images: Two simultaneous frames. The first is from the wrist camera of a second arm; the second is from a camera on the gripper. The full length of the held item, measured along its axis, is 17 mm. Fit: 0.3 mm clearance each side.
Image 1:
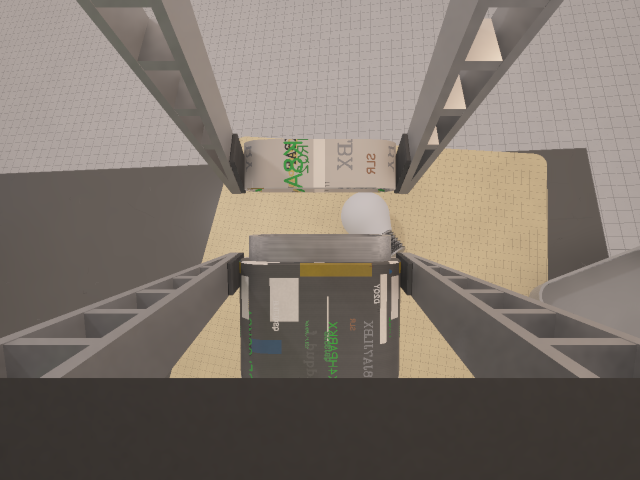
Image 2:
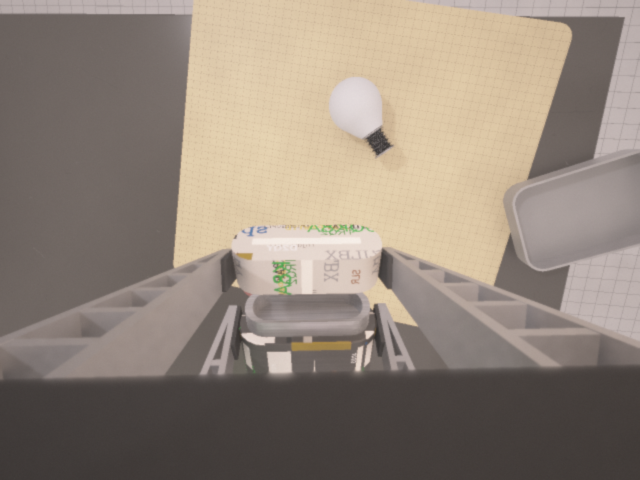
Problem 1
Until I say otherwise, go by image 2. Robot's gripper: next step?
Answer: It's lined up and straight, so push it straight on.
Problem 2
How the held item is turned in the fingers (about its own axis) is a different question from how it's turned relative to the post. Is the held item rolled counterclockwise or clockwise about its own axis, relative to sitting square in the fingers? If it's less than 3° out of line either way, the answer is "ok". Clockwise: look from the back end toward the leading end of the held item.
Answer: ok
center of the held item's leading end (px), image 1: (319, 190)
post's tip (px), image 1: (319, 235)
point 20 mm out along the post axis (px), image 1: (319, 183)
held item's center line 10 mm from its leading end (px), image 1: (319, 164)
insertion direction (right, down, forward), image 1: [0.00, 1.00, 0.07]
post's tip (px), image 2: (307, 304)
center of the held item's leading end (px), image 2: (307, 275)
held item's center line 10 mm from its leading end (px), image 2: (307, 255)
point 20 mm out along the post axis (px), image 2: (307, 269)
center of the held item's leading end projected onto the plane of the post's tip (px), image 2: (307, 304)
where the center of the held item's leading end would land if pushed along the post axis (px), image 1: (319, 235)
